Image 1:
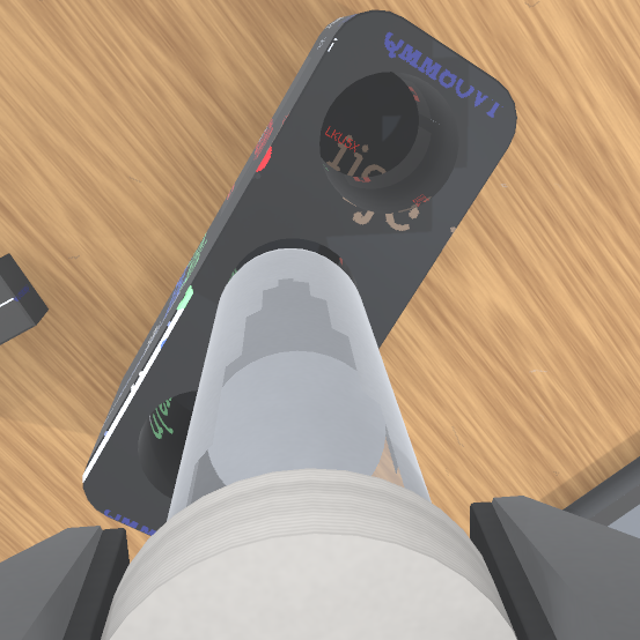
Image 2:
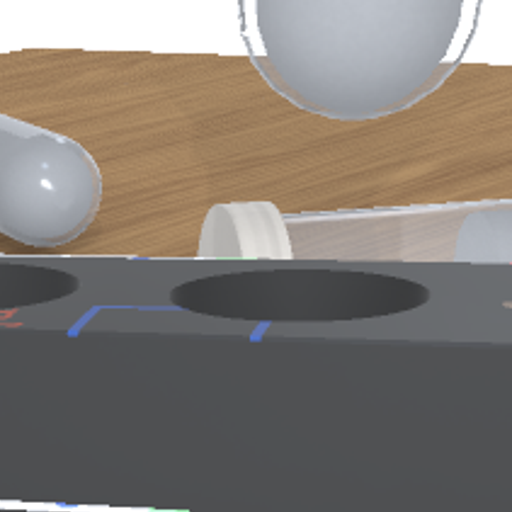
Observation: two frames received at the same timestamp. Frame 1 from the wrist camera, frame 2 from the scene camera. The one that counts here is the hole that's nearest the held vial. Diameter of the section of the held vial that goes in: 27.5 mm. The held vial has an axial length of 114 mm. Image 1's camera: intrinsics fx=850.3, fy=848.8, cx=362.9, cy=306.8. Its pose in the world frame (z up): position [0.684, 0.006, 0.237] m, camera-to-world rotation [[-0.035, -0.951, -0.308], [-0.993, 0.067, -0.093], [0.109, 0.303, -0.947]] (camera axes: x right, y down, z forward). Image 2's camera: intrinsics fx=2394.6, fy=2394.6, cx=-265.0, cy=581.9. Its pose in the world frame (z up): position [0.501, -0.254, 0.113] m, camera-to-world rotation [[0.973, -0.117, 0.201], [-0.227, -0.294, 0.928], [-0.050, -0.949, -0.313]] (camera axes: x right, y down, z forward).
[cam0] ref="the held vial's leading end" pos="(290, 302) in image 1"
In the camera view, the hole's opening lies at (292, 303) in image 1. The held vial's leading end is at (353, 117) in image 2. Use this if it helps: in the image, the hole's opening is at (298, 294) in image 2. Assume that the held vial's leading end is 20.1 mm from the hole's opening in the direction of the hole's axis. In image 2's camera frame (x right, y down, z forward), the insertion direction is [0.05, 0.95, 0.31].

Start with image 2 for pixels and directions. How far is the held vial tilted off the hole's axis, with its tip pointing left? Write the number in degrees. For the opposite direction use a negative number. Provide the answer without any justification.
1
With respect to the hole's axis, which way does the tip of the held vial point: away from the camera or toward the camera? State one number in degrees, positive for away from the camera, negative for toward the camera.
-1
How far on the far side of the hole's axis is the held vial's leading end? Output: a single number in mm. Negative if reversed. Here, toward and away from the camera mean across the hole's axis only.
3.7
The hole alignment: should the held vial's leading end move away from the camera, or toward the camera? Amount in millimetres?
toward, 3.7 mm
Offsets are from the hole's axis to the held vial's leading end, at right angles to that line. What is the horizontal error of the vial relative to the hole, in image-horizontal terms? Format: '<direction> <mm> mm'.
right 5.7 mm
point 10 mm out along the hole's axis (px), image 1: (294, 317)
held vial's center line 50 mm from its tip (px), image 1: (294, 397)
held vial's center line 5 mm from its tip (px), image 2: (355, 73)
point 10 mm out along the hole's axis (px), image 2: (300, 210)
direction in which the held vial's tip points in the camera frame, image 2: [0.03, 0.95, 0.30]
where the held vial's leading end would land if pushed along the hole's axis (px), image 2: (347, 287)
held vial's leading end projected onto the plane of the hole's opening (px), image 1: (287, 275)
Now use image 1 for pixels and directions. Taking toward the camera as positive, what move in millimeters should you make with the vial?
-6.8 mm
